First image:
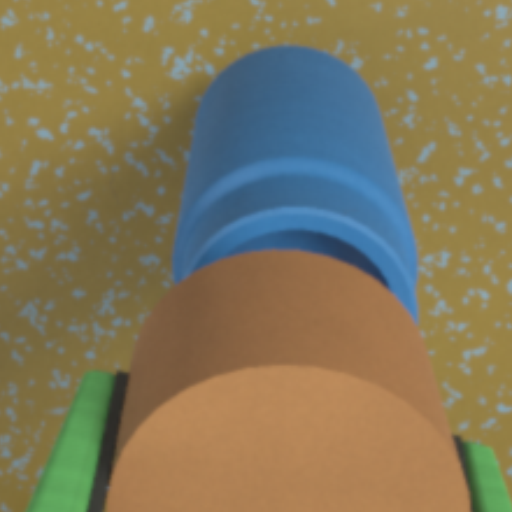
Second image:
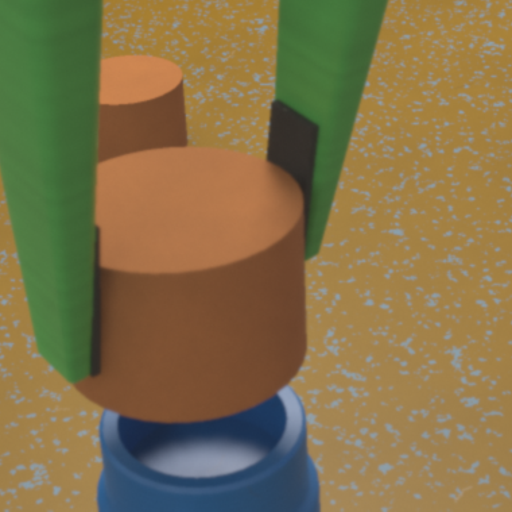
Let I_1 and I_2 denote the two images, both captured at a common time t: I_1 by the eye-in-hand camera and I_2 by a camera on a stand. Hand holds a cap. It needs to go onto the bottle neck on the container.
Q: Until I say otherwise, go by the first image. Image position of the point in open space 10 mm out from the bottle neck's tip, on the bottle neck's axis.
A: (297, 353)

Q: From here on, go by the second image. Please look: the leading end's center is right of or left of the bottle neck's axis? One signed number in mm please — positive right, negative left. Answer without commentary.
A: -2.1

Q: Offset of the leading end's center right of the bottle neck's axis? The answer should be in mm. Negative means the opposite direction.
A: -2.1

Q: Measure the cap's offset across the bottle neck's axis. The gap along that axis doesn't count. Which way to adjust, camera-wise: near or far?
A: Far.

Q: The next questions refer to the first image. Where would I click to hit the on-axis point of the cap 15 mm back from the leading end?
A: (282, 449)

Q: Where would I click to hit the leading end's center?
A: (278, 383)

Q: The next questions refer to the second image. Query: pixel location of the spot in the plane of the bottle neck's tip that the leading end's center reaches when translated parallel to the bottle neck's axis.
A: (191, 427)

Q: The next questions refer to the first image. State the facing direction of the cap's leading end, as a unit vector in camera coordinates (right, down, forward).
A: [0.07, -0.31, 0.95]

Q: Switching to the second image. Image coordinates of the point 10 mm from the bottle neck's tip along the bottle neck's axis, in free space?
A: (198, 375)

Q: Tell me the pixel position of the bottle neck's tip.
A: (201, 419)

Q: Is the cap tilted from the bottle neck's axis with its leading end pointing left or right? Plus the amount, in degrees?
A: 0.4 deg left

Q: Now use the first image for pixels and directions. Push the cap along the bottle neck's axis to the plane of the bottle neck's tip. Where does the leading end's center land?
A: (277, 317)

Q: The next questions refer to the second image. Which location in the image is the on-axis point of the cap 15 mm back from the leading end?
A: (178, 275)

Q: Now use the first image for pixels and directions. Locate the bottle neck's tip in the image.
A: (296, 318)

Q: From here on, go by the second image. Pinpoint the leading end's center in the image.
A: (184, 347)

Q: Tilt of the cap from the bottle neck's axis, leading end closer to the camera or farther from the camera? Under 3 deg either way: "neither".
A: neither

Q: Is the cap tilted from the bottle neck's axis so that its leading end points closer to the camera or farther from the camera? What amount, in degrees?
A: 1.5 deg closer

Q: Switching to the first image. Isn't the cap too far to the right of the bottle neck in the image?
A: No

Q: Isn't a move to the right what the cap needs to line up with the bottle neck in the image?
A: Yes
